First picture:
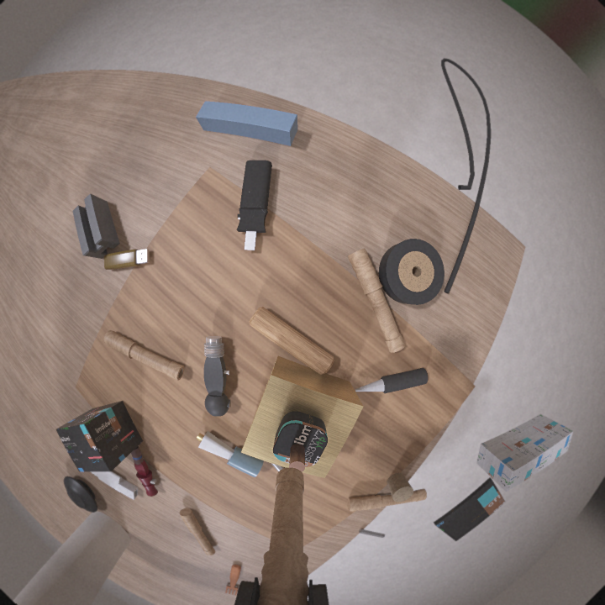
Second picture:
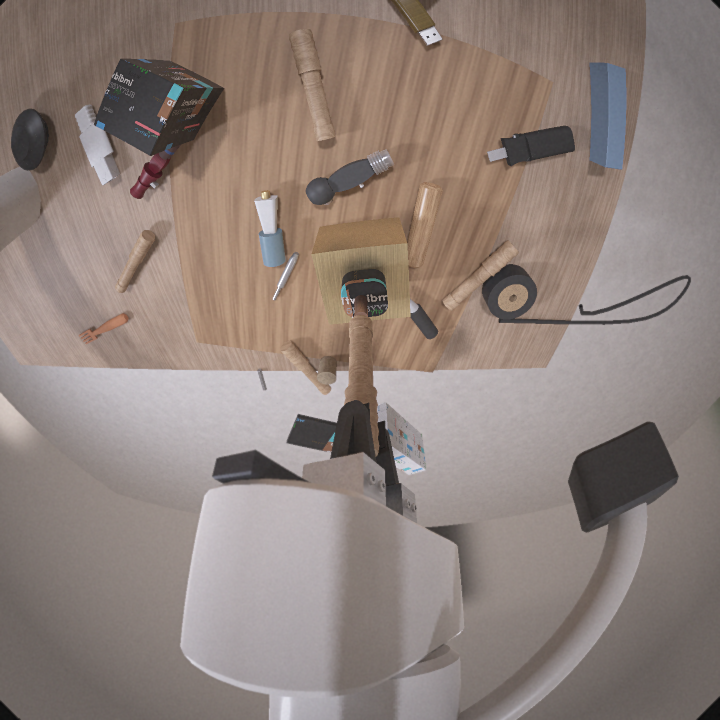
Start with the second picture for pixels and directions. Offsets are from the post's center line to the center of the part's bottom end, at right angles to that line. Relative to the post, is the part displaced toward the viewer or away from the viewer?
Toward the viewer
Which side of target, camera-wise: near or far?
Near.
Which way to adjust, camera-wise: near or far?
Far.
